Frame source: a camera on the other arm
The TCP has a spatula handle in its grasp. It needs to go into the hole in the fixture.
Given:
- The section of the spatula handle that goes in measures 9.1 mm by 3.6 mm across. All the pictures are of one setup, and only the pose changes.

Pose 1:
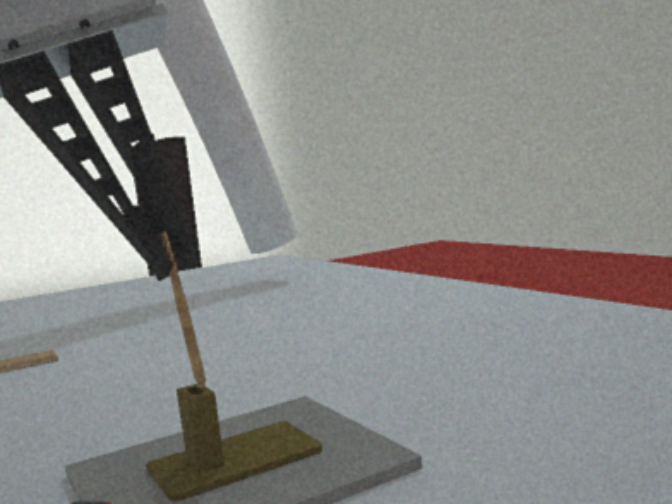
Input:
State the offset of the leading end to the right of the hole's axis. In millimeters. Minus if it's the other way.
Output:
3.6
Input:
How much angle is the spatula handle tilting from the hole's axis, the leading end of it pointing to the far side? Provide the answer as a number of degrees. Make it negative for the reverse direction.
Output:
-5.7
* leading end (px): (202, 386)
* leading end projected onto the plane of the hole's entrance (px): (202, 388)
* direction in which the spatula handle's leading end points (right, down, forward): [0.21, 0.95, 0.24]

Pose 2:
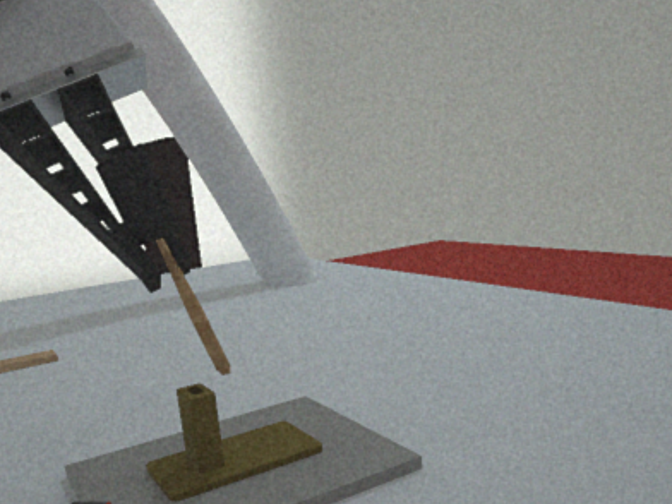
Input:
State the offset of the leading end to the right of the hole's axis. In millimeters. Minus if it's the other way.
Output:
16.2
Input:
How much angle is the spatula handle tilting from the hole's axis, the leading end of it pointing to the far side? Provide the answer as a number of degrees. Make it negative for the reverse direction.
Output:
1.9
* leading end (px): (226, 373)
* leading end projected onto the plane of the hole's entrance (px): (226, 375)
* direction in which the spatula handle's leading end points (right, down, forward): [0.39, 0.84, 0.37]

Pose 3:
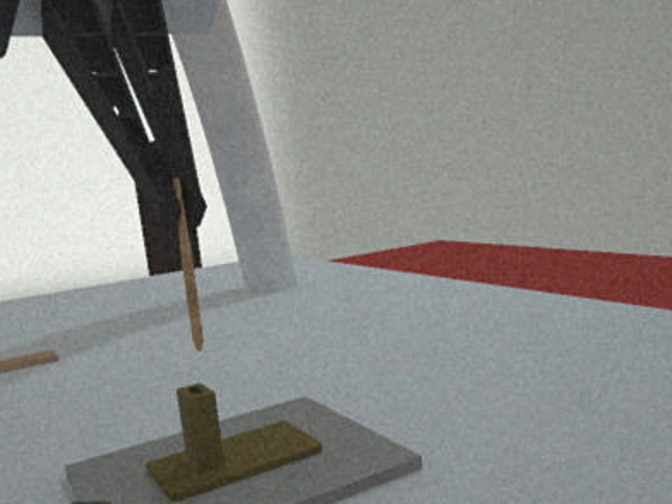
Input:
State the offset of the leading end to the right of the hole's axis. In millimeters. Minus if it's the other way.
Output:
4.5
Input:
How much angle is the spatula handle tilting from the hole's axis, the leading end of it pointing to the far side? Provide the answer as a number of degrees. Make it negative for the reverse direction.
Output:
0.0
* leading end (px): (199, 349)
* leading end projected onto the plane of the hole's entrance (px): (205, 396)
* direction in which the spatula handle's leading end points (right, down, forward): [0.09, 0.94, 0.32]

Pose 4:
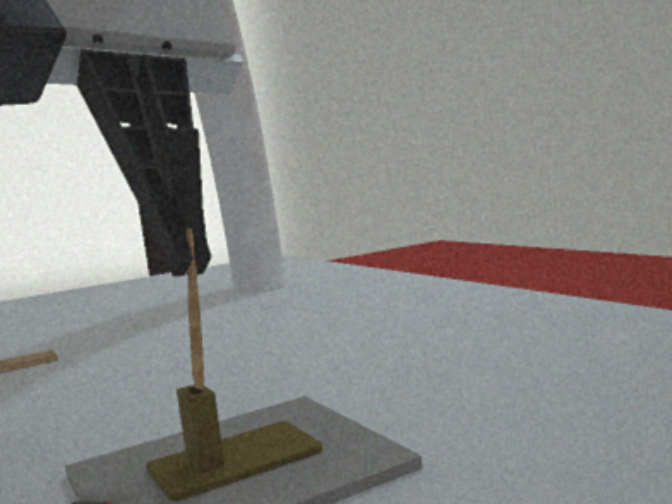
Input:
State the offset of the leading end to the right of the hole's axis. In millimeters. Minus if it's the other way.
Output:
2.0
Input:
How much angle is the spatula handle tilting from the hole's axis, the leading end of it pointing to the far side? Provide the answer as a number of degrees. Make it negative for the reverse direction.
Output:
-1.7
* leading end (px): (199, 387)
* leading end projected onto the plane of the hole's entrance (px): (199, 391)
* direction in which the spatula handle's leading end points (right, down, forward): [0.02, 0.96, 0.28]

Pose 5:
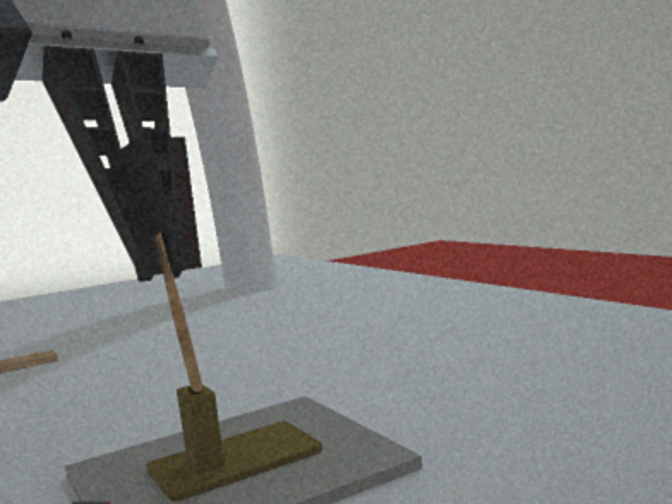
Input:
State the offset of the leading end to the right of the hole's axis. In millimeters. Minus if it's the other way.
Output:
1.2
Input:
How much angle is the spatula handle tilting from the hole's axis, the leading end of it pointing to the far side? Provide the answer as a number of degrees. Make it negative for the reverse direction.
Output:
-5.5
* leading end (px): (197, 390)
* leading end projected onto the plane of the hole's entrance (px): (198, 392)
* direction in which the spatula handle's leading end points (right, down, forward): [0.21, 0.95, 0.24]

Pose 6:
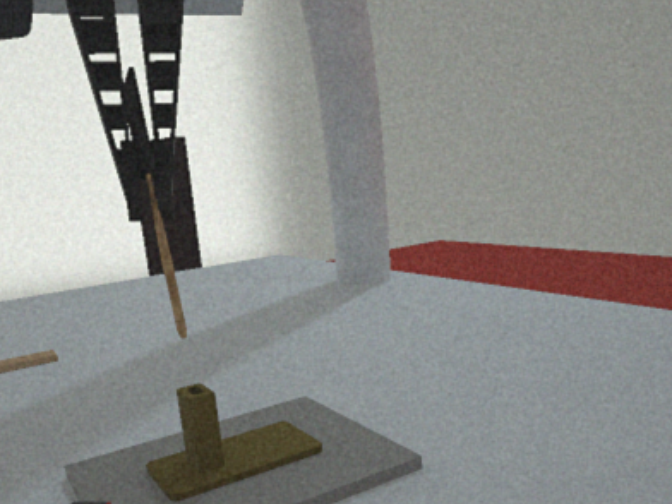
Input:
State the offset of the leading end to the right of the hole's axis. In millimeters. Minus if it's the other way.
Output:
-1.8
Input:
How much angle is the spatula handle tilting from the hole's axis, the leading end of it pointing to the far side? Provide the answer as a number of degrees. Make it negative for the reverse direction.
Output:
-8.5
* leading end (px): (183, 338)
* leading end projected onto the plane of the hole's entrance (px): (191, 391)
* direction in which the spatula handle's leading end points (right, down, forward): [0.18, 0.97, 0.19]
